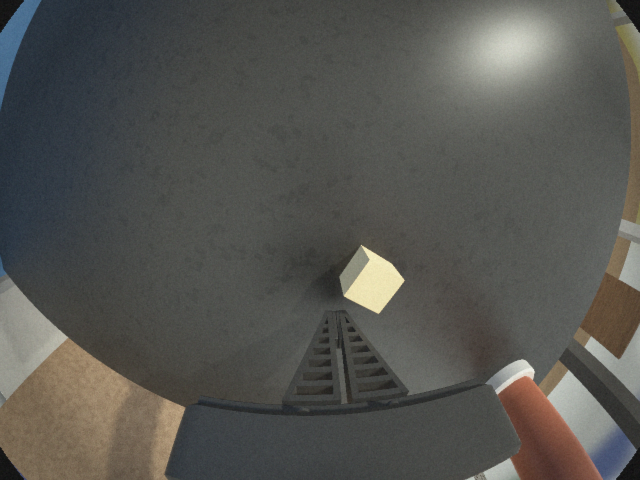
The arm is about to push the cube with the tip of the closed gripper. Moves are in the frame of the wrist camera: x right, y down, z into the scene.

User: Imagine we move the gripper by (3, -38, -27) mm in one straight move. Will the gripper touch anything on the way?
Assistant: Yes.

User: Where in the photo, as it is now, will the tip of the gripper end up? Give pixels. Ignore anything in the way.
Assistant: (345, 257)

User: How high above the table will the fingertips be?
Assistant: 27 mm

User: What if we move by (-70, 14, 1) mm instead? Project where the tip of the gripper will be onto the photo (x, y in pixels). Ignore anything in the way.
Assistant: (227, 331)

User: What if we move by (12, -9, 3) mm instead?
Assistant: (354, 300)

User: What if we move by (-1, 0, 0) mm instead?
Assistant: (333, 315)
